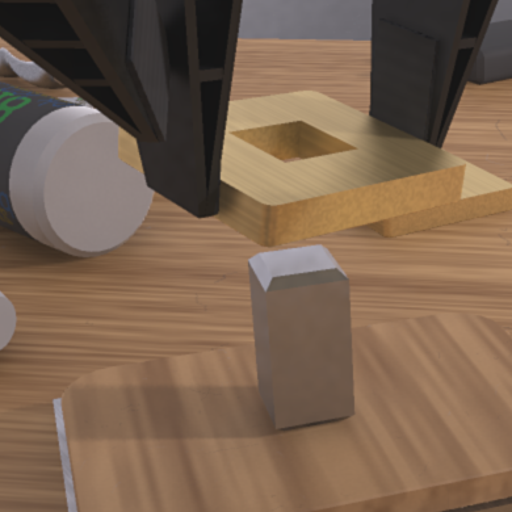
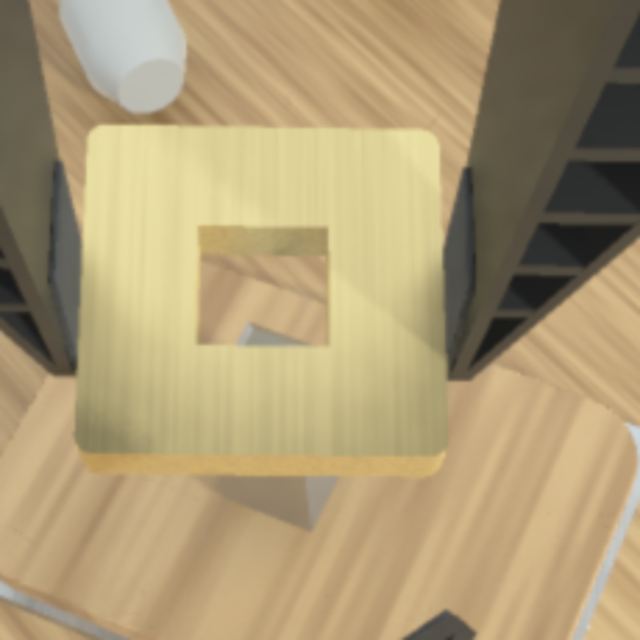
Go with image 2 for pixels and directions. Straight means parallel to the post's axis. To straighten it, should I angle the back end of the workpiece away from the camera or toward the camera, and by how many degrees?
Away from the camera, 7 degrees

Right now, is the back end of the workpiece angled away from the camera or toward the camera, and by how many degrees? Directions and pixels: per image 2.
Toward the camera, 7 degrees

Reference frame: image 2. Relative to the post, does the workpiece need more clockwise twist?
Yes.

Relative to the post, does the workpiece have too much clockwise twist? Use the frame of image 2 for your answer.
No.

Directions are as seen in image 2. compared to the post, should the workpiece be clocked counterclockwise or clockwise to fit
clockwise

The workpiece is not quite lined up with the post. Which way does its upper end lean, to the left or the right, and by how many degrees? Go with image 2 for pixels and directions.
To the right, 4°

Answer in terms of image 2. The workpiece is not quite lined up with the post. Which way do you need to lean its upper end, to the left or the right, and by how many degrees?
To the left, 4°
